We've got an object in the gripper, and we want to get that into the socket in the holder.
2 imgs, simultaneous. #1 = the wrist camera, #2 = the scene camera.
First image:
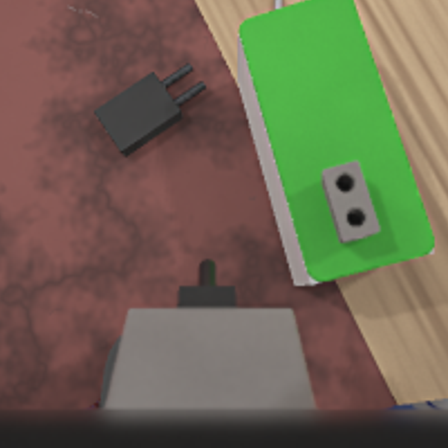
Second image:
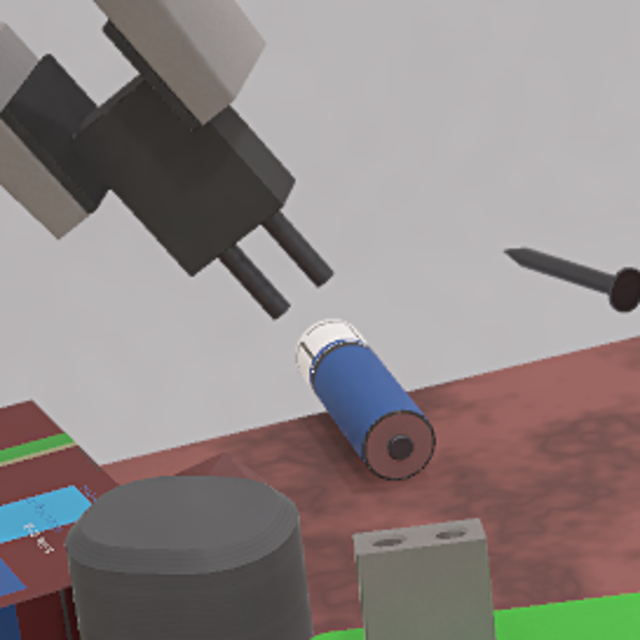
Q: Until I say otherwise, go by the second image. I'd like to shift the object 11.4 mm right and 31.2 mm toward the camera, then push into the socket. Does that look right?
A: No. Tilt the object's tail end 34° right, pivoting on its tip. Roll it 17° counterclockwise, as seen from its tail end. Then make that move, and guide it straight in.
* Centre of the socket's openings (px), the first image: x=350, y=200
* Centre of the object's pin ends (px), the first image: x=207, y=285
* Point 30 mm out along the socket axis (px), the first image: x=361, y=182
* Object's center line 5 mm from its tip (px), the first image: x=207, y=302
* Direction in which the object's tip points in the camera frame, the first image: [0.00, -0.37, 0.93]
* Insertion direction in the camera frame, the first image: [0.17, 0.19, 0.97]
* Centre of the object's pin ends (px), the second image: x=303, y=296
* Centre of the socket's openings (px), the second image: x=418, y=536
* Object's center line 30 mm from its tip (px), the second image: x=154, y=129
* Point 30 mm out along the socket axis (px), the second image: x=393, y=308
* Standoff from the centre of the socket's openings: 25.3 mm
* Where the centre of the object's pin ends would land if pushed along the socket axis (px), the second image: x=325, y=474
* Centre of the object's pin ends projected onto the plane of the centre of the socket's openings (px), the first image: x=226, y=281
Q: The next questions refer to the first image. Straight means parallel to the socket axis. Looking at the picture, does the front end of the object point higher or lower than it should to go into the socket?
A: higher
